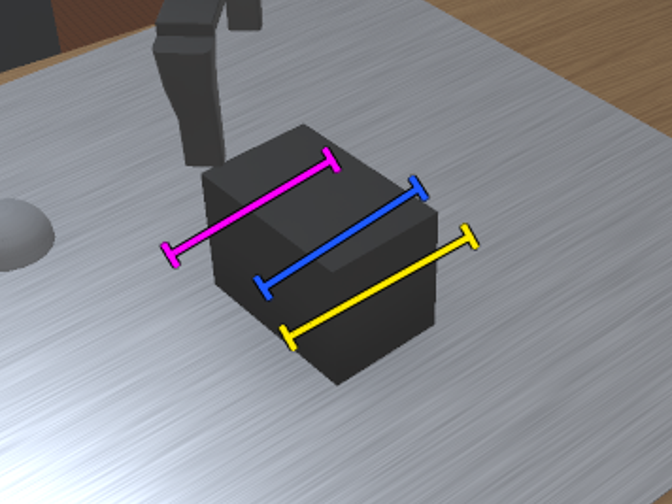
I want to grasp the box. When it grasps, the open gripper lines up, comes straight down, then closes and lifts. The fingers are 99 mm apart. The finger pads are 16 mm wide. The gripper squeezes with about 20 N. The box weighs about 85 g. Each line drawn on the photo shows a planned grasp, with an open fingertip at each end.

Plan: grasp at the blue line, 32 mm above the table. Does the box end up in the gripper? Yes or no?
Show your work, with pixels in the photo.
Open fingertips: [263, 288] and [418, 188]
Way in: clear.
The fingers overlap it by 32 mm from their tips.
Width at the pads: 58 mm
Once gripped, the pads press on it head-on.
Weight: about 85 g
Center of mass: [319, 250], 2 mm horizontally from the middle of where it's gripped
The pads can hold that.
Answer: Yes
